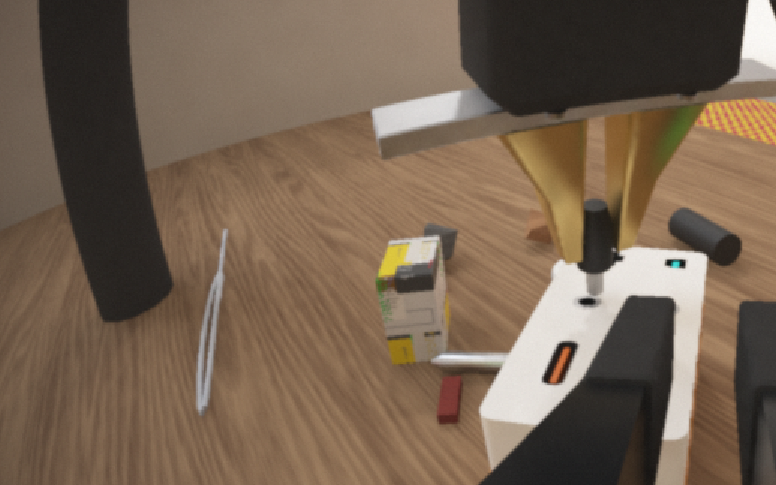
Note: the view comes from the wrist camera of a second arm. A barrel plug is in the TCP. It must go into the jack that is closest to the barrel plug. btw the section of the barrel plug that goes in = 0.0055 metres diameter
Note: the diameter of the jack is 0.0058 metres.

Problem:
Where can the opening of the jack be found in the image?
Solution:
(587, 301)

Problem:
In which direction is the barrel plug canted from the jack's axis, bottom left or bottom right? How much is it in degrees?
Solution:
0 degrees

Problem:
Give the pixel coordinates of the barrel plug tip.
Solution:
(595, 292)

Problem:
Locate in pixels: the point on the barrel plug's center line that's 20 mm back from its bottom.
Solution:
(594, 238)

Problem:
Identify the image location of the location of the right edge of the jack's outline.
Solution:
(596, 301)

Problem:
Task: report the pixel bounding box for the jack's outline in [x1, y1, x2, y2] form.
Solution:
[578, 297, 596, 306]

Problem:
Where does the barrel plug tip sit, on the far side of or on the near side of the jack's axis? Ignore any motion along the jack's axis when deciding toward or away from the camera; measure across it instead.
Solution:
Far side

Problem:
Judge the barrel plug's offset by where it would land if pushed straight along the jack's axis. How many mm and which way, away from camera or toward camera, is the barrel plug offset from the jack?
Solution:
2.2 mm away from the camera.

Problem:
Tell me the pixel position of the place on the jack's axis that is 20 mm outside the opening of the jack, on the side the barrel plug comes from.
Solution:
(586, 242)

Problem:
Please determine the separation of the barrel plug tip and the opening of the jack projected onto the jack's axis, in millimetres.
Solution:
2.1

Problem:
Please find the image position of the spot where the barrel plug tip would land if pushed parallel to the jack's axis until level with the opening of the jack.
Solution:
(595, 298)

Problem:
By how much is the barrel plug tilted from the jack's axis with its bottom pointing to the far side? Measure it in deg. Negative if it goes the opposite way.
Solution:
10

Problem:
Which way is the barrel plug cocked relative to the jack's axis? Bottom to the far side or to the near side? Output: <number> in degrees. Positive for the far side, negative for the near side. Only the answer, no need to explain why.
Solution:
10

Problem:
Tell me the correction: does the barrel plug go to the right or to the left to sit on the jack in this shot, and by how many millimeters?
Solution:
To the left, 2.5 millimeters

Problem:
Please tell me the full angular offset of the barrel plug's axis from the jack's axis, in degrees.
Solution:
10
